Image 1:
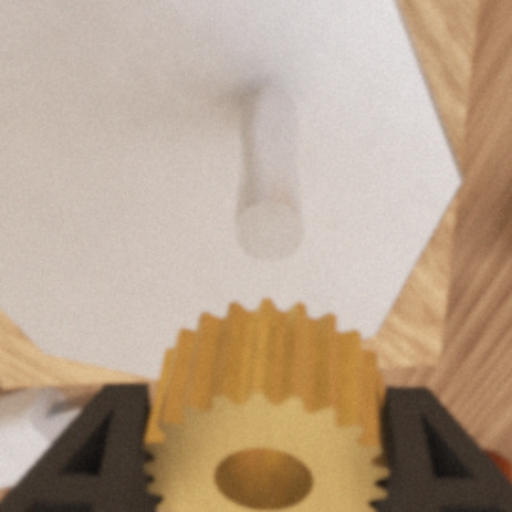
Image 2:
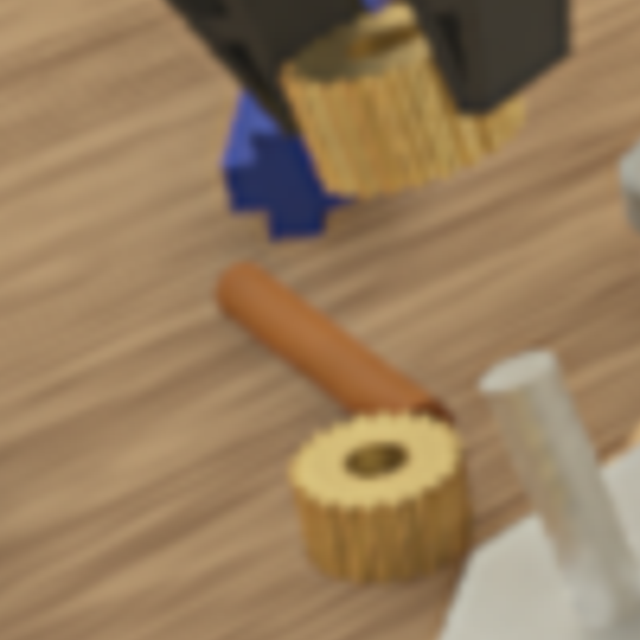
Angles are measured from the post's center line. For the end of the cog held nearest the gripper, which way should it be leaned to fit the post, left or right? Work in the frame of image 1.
right
